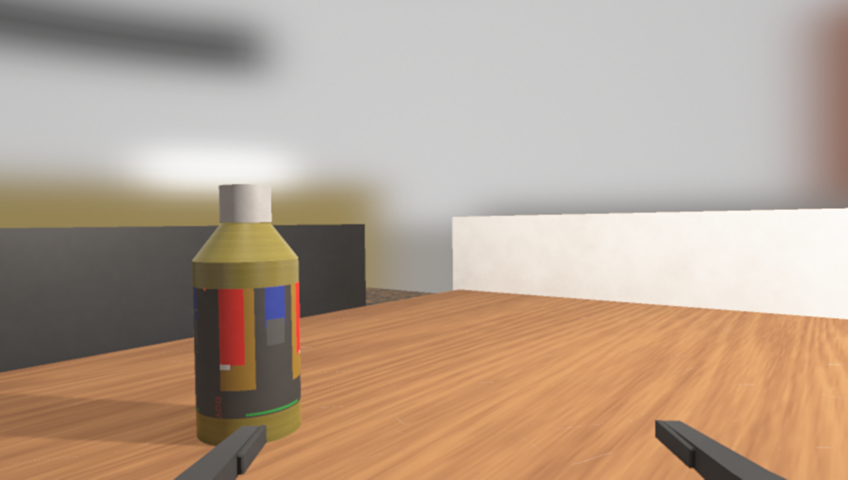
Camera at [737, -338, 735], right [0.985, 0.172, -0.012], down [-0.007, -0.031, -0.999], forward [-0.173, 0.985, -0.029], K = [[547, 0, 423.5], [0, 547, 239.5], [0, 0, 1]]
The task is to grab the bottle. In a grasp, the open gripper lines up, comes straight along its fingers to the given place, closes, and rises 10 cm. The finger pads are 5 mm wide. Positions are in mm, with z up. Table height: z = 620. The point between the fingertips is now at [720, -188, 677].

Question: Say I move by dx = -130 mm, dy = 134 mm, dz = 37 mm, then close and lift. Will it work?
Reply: Yes

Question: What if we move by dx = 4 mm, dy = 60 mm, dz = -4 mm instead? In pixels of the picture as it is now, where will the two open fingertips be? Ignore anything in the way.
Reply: [347, 386] and [628, 383]
